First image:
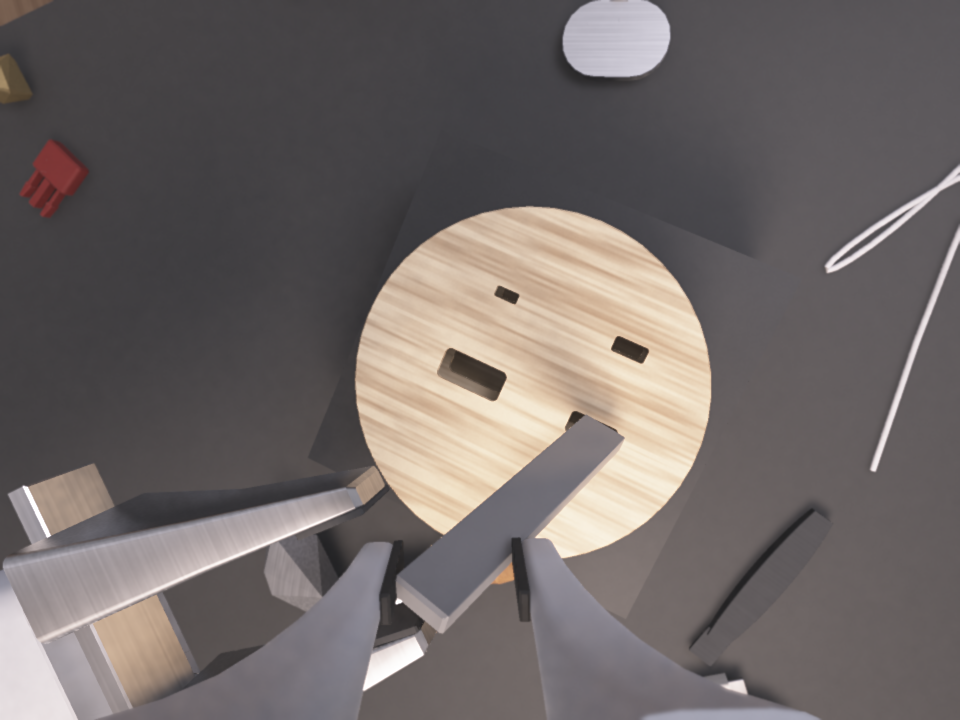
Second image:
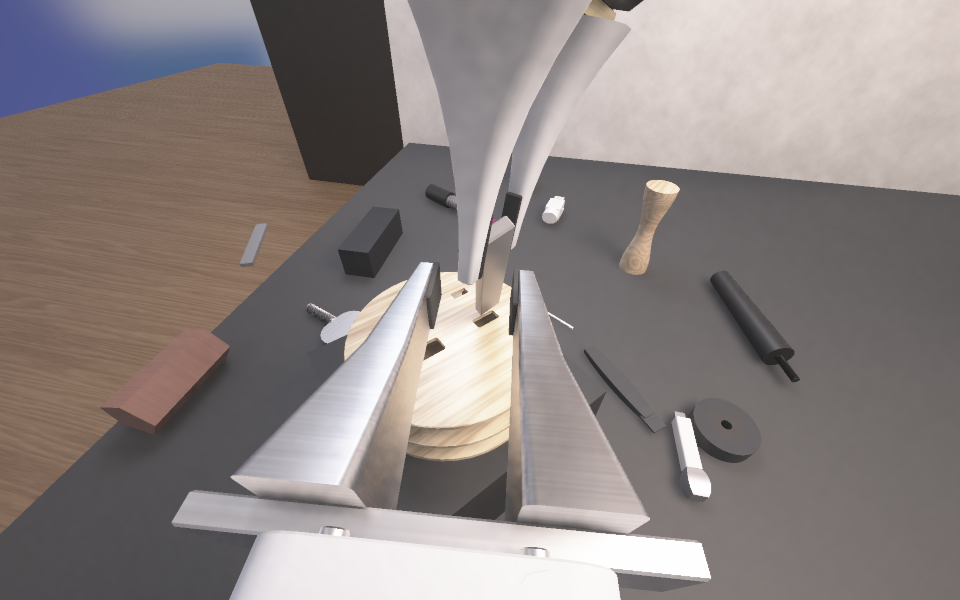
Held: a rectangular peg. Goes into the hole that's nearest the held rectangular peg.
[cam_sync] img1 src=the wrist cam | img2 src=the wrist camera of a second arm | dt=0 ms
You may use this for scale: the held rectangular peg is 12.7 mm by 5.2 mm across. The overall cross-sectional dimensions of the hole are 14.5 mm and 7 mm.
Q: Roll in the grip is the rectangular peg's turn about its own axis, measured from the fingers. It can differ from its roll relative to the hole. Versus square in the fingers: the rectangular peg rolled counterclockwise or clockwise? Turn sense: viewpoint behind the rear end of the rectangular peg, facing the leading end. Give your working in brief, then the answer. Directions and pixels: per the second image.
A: Across its leading end, its midline runs from [478, 311] to [495, 299]
Square in the fingers, that would run from [481, 314] to [493, 297]
So it's rolled about 19° clockwise
Final answer: clockwise

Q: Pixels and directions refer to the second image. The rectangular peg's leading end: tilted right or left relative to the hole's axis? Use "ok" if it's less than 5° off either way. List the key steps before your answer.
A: Leading end at [487, 305]
50 mm back along its center line: [491, 269]
If it were straight, that would be at [489, 226]
The difference has a component of 2.6 px right
At about 2.31 px/mm, that's 2.6 / 2.31 = 1.1 mm
Its rear end leans asin(1.1 / 50) = 1° that way, so its leading end points left
Final answer: ok

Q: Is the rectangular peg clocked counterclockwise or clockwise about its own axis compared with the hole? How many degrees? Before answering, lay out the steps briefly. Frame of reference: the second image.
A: Across its leading end, its midline runs from [478, 311] to [495, 299]
Matched to the hole, that would run from [478, 311] to [495, 299]
So it's rolled about 0°
Final answer: 0°

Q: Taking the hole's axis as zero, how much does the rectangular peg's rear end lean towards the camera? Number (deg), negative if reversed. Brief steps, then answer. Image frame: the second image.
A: If it were straight, the rectangular peg would be seen about 46° from end-on
It's seen about 17° from end-on
Its rear end leans 46 - 17 = 29° towards the camera, so its leading end points away from the camera
Final answer: 29

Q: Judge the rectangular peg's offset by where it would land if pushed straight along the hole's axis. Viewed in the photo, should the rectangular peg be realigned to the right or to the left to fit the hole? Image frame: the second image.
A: Left

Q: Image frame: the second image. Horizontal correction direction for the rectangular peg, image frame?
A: left

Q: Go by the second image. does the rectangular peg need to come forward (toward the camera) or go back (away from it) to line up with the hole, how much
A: forward, 3.5 mm

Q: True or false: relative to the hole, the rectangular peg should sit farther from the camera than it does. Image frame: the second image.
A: False
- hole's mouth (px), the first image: [591, 430]
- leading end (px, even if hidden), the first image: [603, 431]
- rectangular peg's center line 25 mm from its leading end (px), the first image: [562, 470]
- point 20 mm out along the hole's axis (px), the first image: [590, 444]
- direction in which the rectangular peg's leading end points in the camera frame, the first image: [0.58, -0.31, 0.76]
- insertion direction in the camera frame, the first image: [0.19, -0.09, 0.98]
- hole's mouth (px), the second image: [485, 318]
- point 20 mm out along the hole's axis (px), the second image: [486, 291]
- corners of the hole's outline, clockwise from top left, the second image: [471, 320], [492, 309], [499, 316], [478, 328]
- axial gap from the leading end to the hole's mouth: 6.6 mm
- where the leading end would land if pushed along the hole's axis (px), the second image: [487, 314]
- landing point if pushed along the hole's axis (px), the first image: [602, 427]

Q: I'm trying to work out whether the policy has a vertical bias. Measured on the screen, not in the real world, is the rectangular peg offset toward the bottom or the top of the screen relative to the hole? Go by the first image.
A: Top

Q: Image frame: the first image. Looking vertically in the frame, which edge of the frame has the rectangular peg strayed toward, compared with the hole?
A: The top edge
